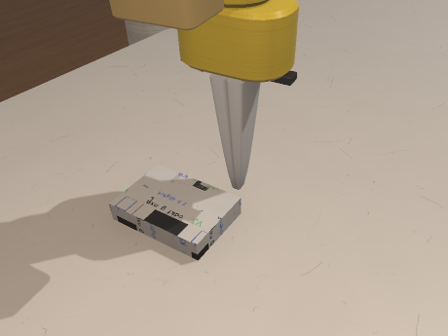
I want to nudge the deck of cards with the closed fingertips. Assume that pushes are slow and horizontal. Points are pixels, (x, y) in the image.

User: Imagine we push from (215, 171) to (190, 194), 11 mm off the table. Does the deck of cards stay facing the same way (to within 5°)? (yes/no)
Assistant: yes
